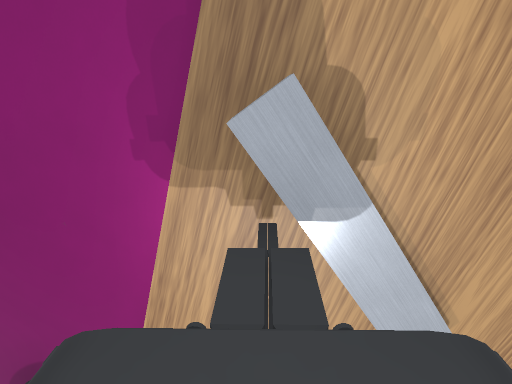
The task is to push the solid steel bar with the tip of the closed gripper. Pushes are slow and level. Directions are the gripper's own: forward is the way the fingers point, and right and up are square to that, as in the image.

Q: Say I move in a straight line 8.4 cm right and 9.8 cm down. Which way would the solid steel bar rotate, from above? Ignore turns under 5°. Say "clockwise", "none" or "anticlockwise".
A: none
